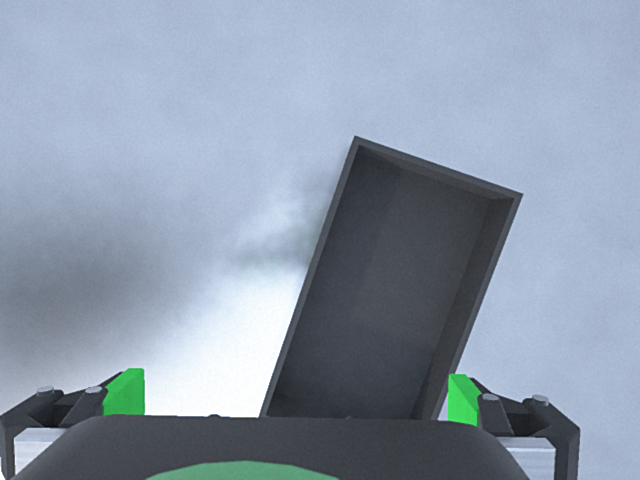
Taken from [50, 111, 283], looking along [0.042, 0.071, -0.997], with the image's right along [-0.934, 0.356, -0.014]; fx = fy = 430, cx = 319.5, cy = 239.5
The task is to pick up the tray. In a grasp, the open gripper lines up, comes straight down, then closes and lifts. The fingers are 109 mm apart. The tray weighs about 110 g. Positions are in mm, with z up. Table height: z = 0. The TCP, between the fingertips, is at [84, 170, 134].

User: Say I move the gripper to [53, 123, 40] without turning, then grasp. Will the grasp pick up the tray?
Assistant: No
